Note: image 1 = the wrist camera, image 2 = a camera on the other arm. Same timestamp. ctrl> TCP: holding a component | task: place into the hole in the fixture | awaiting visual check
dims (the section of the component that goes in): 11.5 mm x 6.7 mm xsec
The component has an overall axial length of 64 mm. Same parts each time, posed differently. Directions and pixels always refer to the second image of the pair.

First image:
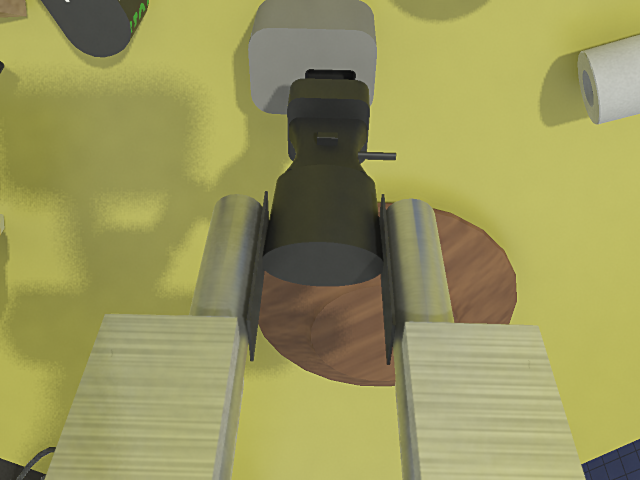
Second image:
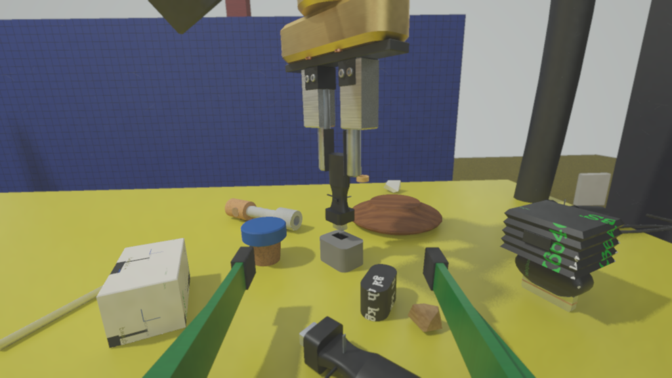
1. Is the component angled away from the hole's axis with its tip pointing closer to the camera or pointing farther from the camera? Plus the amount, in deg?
0 degrees
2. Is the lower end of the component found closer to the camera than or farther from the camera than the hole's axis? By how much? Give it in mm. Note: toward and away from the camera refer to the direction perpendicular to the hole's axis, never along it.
closer, 0.1 mm
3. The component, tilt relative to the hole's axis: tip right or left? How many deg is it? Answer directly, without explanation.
0 degrees
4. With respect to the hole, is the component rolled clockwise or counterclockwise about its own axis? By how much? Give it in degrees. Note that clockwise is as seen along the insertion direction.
0 degrees
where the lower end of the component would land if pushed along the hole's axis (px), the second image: (340, 236)
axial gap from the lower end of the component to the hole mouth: 7.0 mm

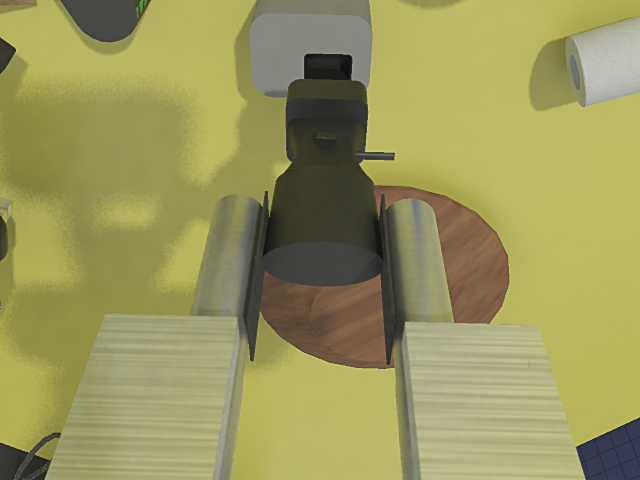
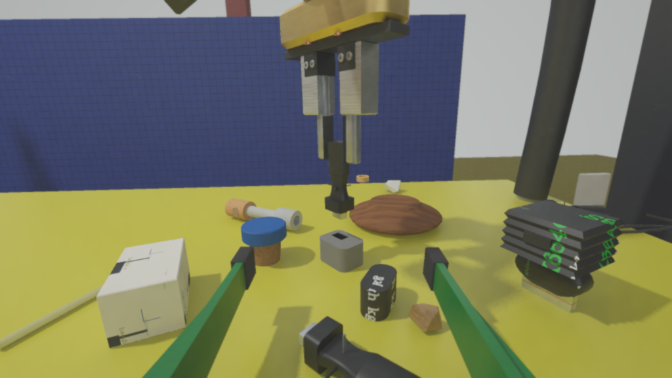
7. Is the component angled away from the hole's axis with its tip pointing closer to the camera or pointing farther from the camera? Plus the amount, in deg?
0 degrees
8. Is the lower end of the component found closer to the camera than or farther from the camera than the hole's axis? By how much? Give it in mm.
0.0 mm
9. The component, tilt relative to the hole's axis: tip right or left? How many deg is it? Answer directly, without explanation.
0 degrees
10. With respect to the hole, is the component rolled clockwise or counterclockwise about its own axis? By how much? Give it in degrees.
0 degrees
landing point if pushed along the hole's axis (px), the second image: (340, 235)
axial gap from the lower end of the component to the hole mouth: 17.1 mm

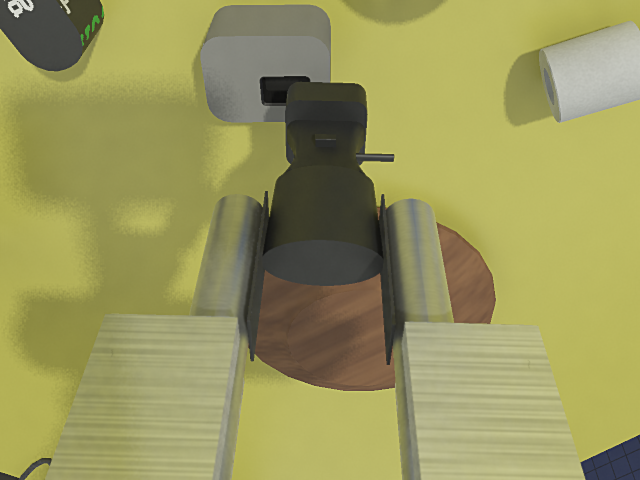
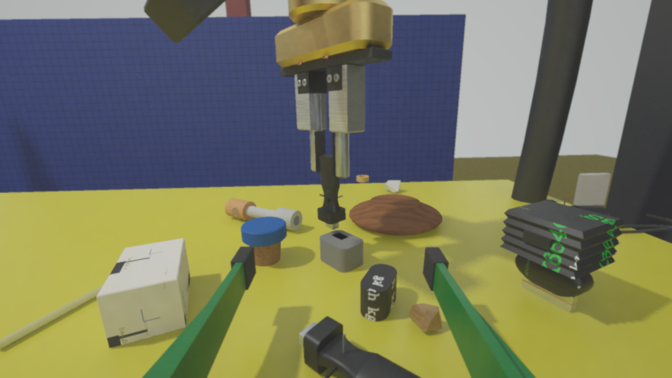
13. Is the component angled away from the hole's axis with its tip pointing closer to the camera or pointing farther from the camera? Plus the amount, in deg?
farther, 1 degree
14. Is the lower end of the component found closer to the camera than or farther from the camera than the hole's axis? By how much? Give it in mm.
farther, 9.1 mm
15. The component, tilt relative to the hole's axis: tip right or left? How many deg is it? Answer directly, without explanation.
right, 1 degree
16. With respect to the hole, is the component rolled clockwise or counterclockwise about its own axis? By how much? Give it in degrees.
clockwise, 2 degrees
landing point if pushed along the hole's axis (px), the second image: (332, 231)
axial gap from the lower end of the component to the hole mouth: 4.6 mm

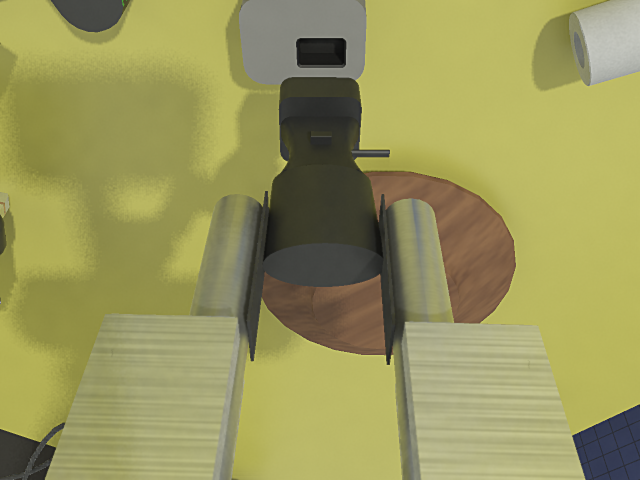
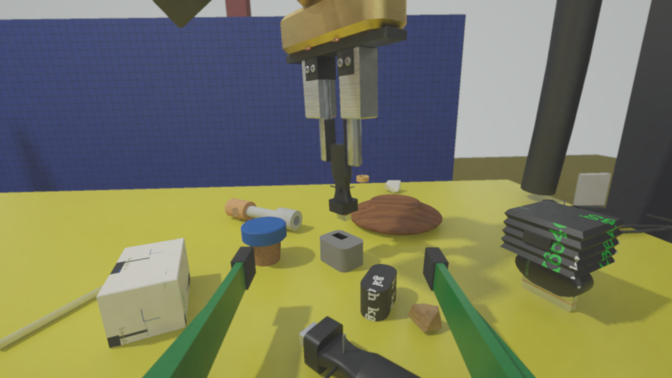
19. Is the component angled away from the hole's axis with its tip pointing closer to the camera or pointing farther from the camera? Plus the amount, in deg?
closer, 1 degree
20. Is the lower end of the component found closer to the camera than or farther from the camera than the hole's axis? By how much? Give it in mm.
farther, 2.7 mm
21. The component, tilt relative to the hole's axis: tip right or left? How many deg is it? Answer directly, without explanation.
right, 2 degrees
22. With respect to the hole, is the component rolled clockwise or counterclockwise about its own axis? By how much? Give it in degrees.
clockwise, 2 degrees
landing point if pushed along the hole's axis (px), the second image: (344, 234)
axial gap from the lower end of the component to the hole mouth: 14.6 mm

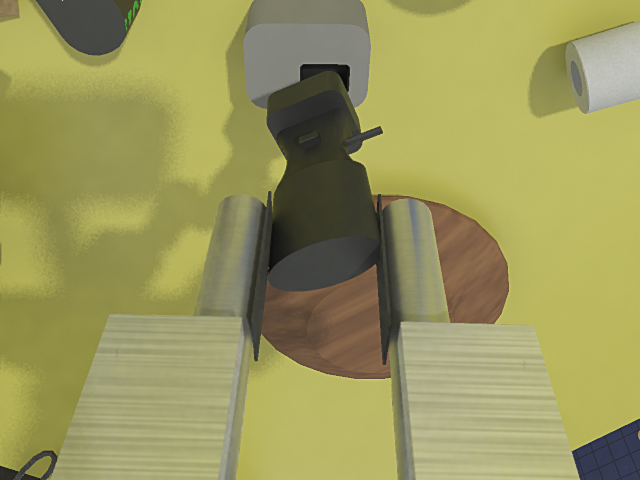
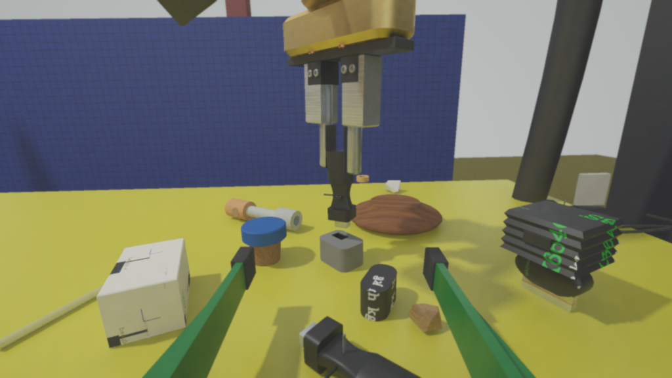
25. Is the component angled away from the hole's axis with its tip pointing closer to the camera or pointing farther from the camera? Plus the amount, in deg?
closer, 2 degrees
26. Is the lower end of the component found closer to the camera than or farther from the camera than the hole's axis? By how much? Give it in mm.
closer, 2.4 mm
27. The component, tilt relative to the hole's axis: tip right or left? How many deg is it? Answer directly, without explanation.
right, 1 degree
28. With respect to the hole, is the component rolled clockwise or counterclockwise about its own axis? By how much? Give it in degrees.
counterclockwise, 24 degrees
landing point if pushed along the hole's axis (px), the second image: (342, 237)
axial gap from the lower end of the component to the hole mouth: 9.8 mm
